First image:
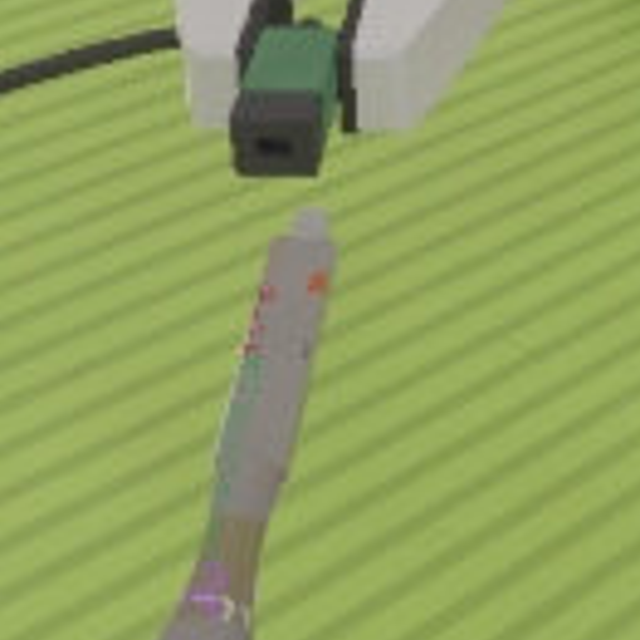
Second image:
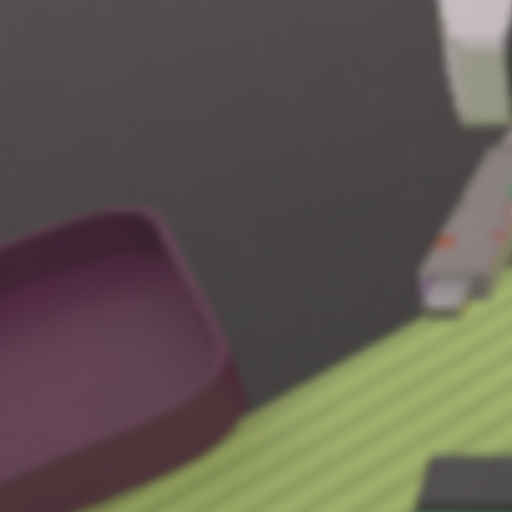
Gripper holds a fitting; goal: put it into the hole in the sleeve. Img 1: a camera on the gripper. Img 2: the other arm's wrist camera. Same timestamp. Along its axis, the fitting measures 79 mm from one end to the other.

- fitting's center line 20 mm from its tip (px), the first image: (278, 357)
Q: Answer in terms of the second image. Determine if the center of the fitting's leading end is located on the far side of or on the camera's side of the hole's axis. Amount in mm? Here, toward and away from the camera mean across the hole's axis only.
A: 0.7 mm to the camera's side
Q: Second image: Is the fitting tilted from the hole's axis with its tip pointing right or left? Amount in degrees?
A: 5° left
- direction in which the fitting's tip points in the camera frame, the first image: [0.07, -0.64, 0.77]
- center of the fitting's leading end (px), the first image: (314, 215)
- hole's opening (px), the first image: (273, 147)
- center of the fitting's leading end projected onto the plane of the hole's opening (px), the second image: (396, 458)
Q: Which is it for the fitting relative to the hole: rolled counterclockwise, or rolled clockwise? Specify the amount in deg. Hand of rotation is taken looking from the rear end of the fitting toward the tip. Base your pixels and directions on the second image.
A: Can't tell exactly from this view: probably between 24° clockwise and 16° counterclockwise. I'd look again from closer, or from another side.
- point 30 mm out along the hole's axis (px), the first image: (223, 300)
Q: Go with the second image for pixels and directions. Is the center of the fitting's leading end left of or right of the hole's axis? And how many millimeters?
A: 8.5 mm left
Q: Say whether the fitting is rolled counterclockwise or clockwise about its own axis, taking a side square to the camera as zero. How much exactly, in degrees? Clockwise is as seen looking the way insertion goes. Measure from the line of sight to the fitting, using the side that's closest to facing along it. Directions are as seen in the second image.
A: Can't tell exactly from this view: somewhere between 52° clockwise and 12° clockwise. I'd look again from closer, or from another side.
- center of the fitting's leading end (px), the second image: (441, 312)
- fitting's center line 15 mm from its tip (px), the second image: (480, 238)
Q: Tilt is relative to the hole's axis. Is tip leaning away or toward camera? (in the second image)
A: toward
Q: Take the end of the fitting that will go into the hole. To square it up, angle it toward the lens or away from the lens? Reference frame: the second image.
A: Away from the lens
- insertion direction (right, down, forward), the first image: [0.03, -0.49, 0.87]
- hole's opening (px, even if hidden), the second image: (493, 486)
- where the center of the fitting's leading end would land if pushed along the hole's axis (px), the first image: (338, 125)
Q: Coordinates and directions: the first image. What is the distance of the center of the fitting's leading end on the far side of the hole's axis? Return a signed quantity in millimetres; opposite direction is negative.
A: -5.5
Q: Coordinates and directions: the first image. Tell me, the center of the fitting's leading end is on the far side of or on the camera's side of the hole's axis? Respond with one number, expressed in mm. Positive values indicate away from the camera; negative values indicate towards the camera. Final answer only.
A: -5.5
